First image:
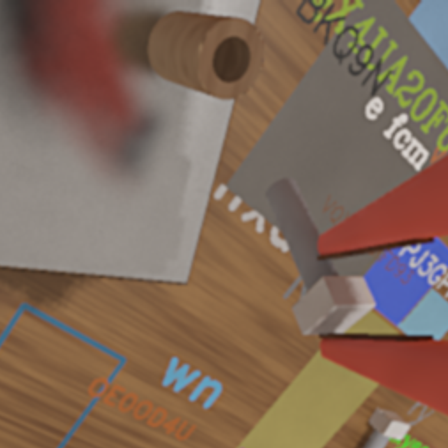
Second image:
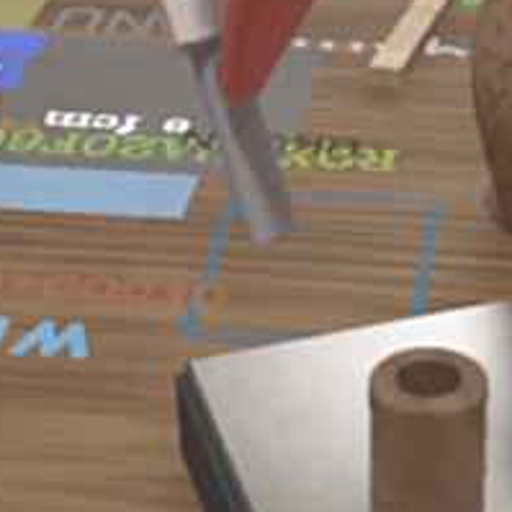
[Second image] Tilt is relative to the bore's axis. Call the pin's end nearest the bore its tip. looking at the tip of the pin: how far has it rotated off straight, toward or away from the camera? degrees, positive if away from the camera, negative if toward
-30°

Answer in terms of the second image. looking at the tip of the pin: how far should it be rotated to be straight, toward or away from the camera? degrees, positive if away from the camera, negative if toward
+30°

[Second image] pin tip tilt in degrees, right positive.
17

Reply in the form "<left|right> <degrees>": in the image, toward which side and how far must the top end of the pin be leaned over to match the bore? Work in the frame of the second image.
right 17

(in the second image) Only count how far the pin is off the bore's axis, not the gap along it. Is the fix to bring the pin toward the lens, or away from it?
Toward the lens, 18 mm.

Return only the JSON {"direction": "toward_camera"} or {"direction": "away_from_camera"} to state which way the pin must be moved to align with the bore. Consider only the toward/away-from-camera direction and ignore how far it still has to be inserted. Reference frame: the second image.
{"direction": "toward_camera"}

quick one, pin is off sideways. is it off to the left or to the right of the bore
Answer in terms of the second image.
to the left
